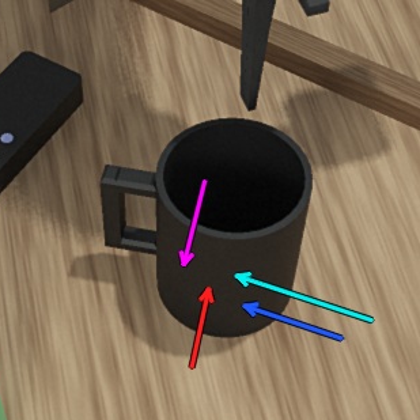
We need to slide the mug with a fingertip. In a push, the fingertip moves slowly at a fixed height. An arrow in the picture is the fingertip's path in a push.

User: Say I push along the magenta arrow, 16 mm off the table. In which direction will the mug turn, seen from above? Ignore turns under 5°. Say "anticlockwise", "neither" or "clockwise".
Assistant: anticlockwise
